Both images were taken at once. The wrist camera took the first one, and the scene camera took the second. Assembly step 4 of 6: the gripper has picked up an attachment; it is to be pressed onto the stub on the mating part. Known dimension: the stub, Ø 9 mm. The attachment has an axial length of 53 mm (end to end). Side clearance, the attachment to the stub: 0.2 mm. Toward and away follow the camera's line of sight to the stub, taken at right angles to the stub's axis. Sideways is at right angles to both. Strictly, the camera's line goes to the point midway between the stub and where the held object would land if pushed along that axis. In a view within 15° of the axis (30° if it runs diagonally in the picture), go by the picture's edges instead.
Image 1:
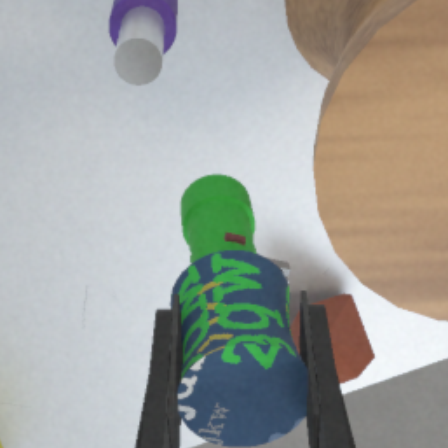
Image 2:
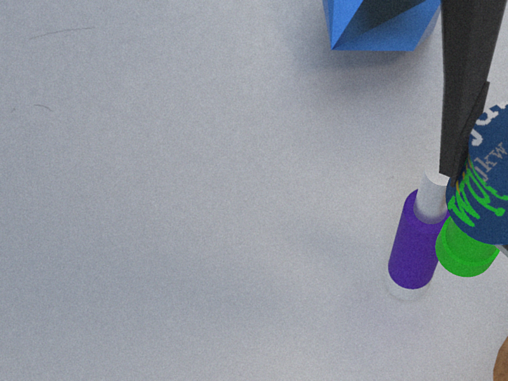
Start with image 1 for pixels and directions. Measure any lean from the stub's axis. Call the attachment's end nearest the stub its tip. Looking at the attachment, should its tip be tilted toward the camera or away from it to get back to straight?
away
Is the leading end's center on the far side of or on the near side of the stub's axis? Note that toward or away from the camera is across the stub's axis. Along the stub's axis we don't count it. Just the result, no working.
Far side
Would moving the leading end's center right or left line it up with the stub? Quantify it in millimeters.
15 mm left
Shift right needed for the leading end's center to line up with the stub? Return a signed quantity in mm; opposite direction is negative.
-15
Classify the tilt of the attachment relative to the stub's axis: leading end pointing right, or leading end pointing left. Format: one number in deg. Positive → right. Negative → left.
-3.0
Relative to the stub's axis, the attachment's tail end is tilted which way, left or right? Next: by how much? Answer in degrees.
3.0 degrees right
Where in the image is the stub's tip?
[138, 62]
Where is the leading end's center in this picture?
[215, 204]
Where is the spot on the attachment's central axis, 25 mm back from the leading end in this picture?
[227, 281]
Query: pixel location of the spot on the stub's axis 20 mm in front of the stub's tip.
[133, 99]
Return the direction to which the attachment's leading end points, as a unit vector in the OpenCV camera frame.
[-0.08, -0.55, 0.83]
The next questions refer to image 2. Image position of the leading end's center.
[464, 249]
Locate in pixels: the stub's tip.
[442, 169]
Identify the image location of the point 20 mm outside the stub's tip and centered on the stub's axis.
[456, 128]
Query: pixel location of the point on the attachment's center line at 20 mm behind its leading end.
[483, 217]
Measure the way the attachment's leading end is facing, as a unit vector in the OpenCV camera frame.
[0.01, 0.38, 0.92]
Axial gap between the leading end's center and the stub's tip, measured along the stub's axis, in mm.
12 mm
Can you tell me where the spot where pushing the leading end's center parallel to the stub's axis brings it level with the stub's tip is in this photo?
[455, 270]
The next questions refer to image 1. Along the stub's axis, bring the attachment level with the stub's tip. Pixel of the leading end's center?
[213, 176]
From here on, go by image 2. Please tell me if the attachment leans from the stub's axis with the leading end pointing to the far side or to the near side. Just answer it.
Far side
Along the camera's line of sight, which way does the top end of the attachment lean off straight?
Toward the camera
